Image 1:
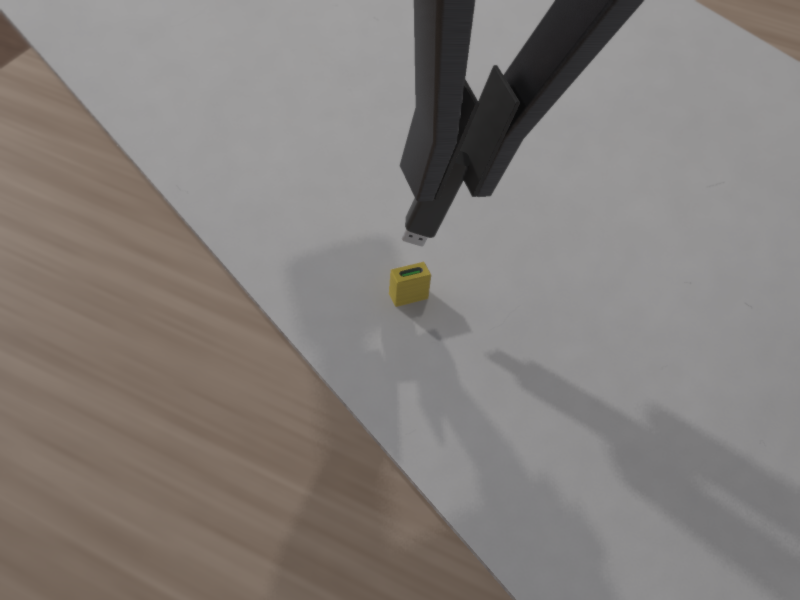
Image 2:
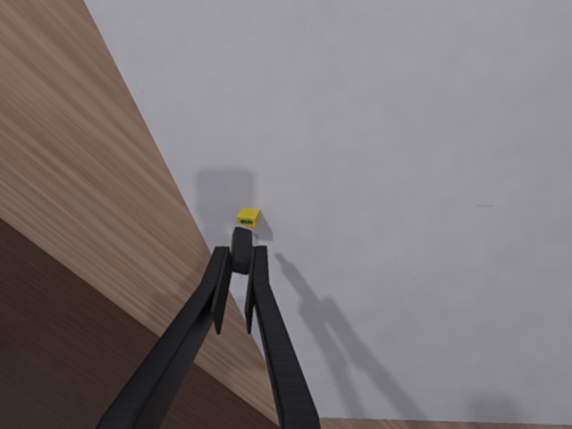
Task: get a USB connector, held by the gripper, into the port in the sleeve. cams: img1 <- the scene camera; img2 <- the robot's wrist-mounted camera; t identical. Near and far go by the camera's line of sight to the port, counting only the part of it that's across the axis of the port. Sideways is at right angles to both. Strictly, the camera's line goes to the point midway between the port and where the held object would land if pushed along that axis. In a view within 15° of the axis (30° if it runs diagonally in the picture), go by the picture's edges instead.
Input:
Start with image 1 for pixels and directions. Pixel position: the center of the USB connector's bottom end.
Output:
[412, 242]

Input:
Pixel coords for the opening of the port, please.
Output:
[411, 271]

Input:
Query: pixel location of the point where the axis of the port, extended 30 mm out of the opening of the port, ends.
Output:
[417, 209]

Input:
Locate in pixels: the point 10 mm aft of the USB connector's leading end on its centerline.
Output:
[422, 221]

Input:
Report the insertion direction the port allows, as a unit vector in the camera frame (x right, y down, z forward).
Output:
[-0.06, 0.66, 0.75]

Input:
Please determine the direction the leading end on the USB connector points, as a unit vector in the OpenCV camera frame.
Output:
[-0.34, 0.67, 0.66]

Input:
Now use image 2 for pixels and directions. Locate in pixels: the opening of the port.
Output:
[246, 222]

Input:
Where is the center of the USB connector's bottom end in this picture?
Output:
[242, 226]

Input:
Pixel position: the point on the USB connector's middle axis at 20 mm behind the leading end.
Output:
[241, 246]

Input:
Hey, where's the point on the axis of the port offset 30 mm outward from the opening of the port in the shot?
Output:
[231, 247]

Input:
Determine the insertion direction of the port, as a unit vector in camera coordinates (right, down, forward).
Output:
[0.17, -0.48, 0.86]

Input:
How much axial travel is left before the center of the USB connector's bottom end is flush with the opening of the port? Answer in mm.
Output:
11 mm

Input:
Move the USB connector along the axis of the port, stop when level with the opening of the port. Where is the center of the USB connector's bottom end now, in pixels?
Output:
[247, 217]

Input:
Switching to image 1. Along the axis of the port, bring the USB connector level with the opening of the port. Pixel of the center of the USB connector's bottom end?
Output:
[410, 264]

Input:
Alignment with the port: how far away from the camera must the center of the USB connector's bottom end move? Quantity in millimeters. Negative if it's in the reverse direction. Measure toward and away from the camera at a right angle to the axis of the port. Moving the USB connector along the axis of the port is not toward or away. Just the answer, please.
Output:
-3

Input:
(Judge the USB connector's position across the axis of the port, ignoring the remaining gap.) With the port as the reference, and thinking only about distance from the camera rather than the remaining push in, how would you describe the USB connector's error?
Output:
Further from the camera than the target

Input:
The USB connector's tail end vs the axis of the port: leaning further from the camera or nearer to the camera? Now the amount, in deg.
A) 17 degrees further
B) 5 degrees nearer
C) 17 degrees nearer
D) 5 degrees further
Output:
D

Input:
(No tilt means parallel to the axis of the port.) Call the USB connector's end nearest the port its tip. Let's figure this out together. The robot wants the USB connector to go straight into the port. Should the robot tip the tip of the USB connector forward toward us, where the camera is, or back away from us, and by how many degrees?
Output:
Back away from us, 5 degrees.

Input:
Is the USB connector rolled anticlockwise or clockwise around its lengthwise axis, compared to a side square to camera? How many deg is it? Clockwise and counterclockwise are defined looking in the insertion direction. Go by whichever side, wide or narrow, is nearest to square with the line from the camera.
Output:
15 degrees anticlockwise

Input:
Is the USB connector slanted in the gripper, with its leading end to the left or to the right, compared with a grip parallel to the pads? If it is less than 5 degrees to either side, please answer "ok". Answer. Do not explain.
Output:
Left

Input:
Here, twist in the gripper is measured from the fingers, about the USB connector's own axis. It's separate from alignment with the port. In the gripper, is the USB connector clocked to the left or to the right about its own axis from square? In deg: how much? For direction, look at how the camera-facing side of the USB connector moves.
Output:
24 degrees left

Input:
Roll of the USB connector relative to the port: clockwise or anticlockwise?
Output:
Clockwise

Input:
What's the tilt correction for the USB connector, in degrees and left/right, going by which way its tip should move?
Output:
16° right

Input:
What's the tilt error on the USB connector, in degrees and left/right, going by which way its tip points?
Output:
16° left

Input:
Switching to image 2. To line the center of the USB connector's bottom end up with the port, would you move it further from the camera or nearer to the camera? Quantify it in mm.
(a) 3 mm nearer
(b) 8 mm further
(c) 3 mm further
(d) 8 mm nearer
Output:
c

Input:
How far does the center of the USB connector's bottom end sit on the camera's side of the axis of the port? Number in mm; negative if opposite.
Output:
3
